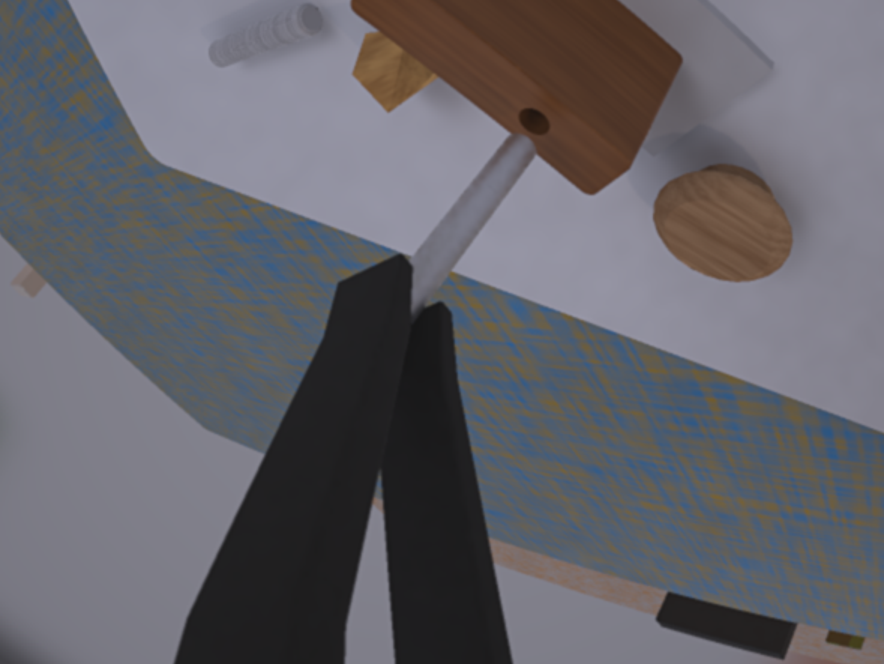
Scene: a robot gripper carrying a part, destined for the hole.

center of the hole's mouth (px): [534, 121]
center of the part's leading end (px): [520, 147]
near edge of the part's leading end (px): [527, 137]
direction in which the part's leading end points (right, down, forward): [0.50, -0.67, 0.54]
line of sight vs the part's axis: 45°
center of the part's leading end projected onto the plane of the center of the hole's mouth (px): [536, 124]
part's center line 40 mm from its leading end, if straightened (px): [439, 268]
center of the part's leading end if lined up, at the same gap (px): [518, 144]
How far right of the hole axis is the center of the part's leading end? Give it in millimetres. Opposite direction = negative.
0.8
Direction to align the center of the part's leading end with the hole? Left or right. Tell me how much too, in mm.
left, 0.8 mm
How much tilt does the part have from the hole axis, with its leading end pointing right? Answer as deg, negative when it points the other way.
3
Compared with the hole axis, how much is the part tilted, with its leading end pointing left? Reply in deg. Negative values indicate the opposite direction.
-3
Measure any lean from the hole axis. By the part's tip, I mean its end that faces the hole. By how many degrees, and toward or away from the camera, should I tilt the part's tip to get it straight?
5 degrees, toward the camera.
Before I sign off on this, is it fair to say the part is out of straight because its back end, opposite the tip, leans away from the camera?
No
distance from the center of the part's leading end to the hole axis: 0.9 mm
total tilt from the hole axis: 5°
